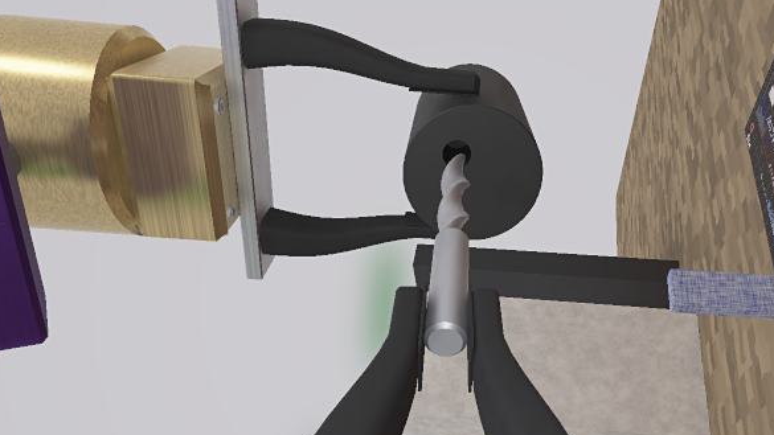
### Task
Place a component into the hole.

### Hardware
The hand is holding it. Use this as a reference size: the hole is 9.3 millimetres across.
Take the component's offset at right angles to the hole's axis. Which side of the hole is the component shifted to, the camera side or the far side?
The far side, 1.4 mm.
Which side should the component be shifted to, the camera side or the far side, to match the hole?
The camera side, 1.4 mm.
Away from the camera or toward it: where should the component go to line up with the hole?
Toward it
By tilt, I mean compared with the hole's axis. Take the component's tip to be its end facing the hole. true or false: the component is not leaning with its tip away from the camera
true
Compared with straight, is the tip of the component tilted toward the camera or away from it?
The tip is tilted 4° toward the camera.
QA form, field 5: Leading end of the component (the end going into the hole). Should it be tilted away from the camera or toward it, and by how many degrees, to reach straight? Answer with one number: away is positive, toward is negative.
4°
